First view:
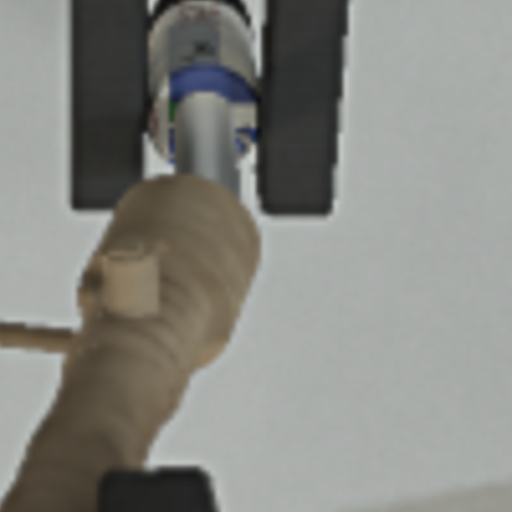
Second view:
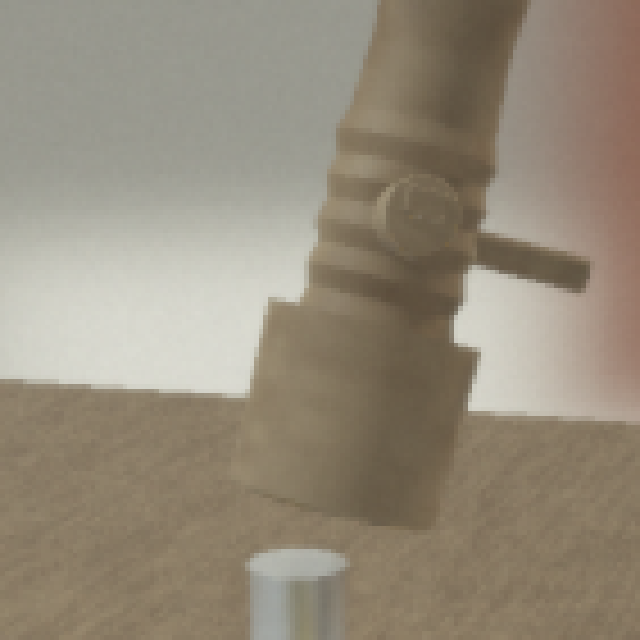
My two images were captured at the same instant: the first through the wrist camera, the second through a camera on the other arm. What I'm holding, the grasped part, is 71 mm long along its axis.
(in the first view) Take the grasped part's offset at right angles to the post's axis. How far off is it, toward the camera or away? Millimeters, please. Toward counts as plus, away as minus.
+2.8 mm
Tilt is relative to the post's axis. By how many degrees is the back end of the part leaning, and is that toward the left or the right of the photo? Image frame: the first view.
15°, toward the left.
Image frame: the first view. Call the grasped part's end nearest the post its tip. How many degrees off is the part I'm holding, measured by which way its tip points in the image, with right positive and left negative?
15°
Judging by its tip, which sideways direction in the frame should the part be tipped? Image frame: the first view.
Left
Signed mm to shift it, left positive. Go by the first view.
-2.2 mm
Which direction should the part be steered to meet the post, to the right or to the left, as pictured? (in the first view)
It should be steered to the right.
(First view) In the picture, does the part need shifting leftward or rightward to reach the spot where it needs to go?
It needs shifting rightward.
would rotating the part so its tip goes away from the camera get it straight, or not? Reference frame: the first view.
yes
